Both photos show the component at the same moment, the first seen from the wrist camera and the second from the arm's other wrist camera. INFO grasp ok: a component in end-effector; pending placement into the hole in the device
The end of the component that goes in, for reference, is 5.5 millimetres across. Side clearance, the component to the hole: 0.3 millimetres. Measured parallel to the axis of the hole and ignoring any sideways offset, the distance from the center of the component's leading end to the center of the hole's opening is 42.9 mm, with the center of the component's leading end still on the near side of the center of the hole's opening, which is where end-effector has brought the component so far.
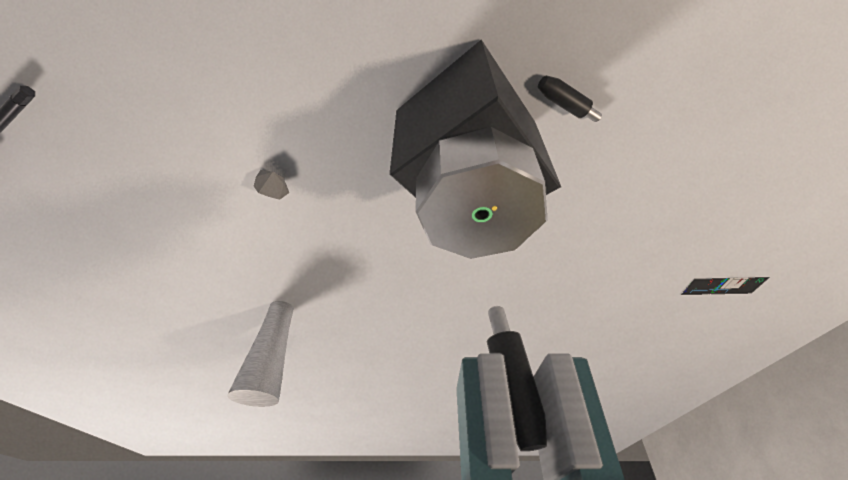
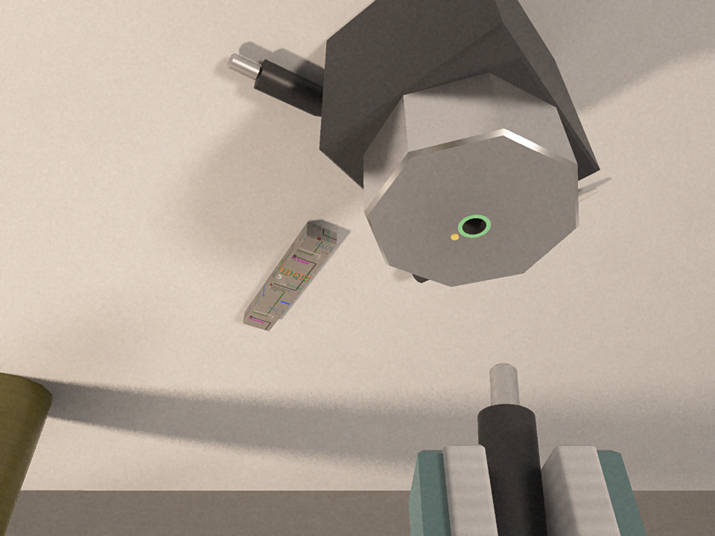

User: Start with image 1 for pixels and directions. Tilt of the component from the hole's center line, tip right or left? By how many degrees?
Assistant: 5.8° left
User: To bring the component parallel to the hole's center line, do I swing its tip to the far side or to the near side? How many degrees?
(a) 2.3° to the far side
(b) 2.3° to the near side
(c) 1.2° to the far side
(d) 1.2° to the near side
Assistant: a
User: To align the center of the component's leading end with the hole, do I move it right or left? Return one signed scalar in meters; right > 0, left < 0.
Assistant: 0.0005
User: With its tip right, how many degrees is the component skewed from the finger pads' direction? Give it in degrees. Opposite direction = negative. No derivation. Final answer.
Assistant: -6.2
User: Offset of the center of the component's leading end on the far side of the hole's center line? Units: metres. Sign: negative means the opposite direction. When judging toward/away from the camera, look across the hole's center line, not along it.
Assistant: 0.0026
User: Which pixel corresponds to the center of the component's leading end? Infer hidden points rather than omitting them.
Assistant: x=495, y=308
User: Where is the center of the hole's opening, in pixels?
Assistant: x=482, y=214
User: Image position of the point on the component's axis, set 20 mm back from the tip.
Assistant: x=511, y=367
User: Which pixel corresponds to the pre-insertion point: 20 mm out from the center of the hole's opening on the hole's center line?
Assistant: x=487, y=251
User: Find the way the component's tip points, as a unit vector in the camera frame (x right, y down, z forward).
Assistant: [-0.11, -0.75, 0.65]
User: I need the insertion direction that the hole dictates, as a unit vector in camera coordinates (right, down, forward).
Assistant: [0.00, -0.74, 0.67]
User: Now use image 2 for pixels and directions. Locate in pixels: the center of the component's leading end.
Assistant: x=503, y=368
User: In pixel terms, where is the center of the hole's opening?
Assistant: x=474, y=226
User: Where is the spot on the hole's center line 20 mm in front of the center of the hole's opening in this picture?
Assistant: x=485, y=287
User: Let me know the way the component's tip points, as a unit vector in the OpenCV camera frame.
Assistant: [0.11, -0.75, 0.65]
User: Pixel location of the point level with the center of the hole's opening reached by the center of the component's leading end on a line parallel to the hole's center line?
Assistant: x=475, y=219
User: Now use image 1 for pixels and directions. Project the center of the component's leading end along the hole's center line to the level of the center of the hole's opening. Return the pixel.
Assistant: x=481, y=219
